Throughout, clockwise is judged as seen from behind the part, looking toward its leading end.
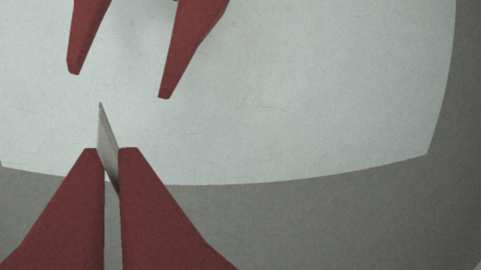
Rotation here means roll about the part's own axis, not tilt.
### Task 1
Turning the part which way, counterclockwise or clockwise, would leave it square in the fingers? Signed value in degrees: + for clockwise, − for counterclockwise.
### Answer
18
